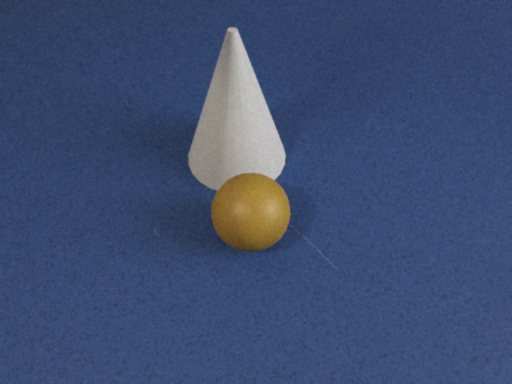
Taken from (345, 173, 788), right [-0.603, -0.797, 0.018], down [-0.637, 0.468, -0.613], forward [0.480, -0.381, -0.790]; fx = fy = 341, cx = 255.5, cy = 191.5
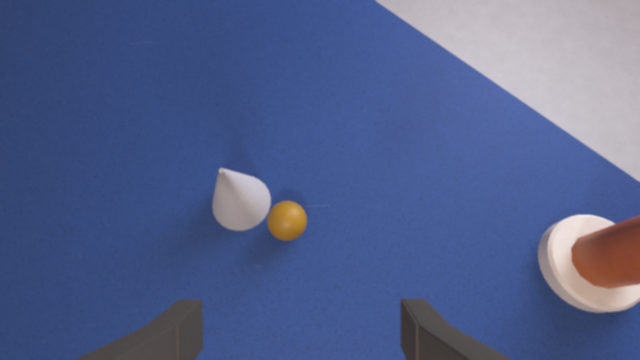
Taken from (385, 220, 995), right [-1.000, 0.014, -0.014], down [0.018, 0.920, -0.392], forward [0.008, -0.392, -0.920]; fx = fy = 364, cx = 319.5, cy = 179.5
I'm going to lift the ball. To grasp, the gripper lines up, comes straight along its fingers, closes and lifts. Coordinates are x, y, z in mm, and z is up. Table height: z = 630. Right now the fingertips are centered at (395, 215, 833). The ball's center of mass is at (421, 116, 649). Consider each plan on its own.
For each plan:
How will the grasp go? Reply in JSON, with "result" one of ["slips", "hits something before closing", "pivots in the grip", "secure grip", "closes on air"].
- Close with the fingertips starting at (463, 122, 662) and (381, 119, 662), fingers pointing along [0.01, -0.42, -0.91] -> {"result": "slips"}
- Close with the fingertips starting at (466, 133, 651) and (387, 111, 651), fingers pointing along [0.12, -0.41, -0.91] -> {"result": "secure grip"}
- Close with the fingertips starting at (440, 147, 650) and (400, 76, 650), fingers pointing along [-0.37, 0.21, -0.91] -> {"result": "secure grip"}
